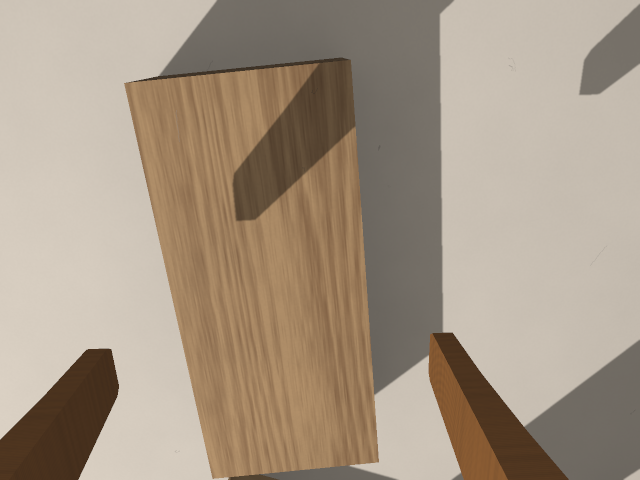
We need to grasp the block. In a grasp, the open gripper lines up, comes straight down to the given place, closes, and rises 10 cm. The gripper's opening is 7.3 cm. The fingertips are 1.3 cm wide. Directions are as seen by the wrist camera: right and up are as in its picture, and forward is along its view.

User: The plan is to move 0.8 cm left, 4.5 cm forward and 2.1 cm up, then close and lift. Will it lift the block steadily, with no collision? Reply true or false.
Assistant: true

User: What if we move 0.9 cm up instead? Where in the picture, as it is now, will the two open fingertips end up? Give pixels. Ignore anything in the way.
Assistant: [116, 330] and [430, 315]

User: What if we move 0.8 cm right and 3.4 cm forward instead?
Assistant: [187, 339] and [430, 328]
